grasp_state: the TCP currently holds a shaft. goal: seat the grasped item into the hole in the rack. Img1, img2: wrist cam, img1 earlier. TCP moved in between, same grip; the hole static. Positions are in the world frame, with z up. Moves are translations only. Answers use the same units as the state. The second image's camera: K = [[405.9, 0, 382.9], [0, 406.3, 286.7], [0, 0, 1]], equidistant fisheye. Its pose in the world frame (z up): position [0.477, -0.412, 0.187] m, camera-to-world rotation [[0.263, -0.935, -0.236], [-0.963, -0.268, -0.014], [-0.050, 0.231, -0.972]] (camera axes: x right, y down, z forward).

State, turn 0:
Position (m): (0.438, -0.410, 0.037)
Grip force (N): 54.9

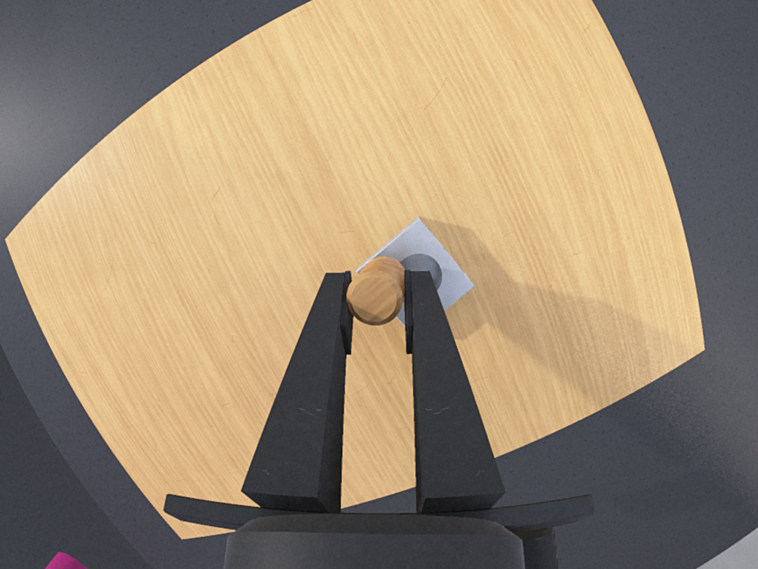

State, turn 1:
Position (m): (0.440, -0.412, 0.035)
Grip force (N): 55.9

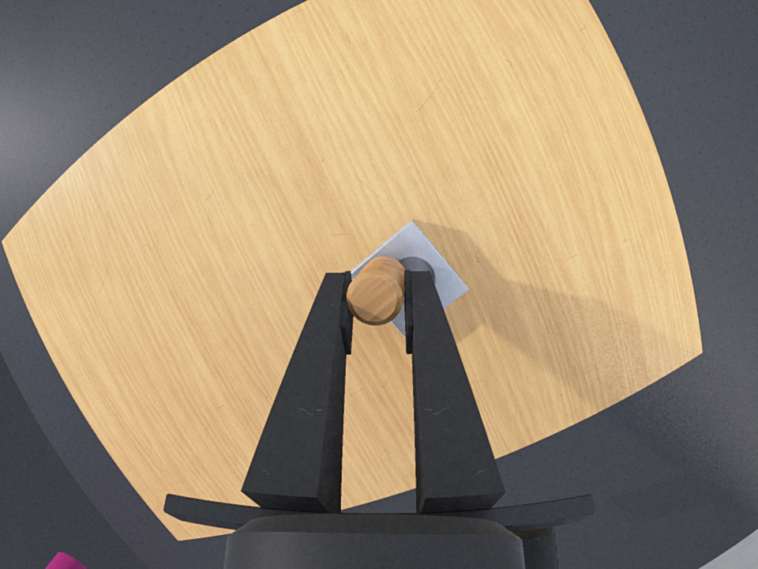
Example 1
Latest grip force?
55.9 N
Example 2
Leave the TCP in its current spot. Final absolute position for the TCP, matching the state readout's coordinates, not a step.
(0.440, -0.412, 0.035)
